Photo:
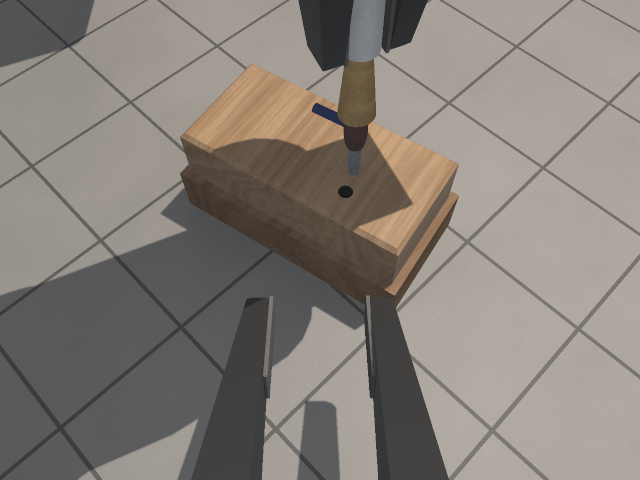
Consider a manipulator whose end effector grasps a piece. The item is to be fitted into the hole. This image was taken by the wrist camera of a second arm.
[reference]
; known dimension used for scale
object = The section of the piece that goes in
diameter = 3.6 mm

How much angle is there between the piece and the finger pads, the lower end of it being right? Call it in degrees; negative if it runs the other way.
0
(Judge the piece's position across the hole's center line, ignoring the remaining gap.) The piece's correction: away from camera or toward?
Toward the camera.
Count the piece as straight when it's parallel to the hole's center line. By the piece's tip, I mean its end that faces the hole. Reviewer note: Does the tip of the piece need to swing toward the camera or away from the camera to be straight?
The tip needs to swing 2° away from the camera.
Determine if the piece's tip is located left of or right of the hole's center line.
right
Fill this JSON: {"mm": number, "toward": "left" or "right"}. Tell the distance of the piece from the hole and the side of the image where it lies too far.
{"mm": 1.7, "toward": "right"}
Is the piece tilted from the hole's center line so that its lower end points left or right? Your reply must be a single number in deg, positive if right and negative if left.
1
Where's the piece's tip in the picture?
[353, 170]
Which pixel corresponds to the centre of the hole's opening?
[345, 191]
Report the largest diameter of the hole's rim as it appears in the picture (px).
15
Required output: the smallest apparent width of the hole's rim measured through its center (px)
12
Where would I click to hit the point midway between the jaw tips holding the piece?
[359, 48]
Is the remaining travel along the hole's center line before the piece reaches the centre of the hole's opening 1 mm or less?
yes
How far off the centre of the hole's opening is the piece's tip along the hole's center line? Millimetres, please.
0.2 mm
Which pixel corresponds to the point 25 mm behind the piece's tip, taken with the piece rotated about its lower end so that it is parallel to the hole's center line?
[358, 107]
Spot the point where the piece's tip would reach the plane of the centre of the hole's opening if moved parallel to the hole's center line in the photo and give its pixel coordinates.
[353, 170]
